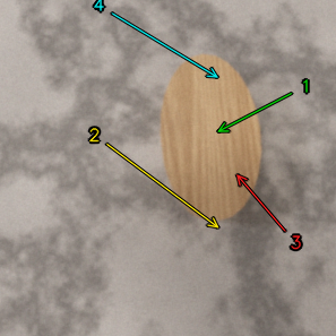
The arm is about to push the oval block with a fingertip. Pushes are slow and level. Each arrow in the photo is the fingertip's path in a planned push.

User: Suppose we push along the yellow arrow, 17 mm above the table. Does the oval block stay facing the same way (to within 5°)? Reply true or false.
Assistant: false
